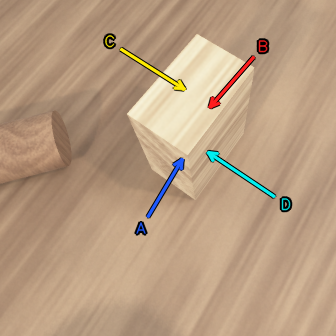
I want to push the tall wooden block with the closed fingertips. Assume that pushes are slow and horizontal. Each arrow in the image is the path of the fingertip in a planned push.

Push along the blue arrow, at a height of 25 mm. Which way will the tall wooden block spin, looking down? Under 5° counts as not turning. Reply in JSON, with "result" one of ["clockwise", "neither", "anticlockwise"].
{"result": "neither"}

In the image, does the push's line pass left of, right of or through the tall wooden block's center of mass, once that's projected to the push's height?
Through it

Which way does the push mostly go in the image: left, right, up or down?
up

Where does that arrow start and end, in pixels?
From (148, 216) to (181, 159)
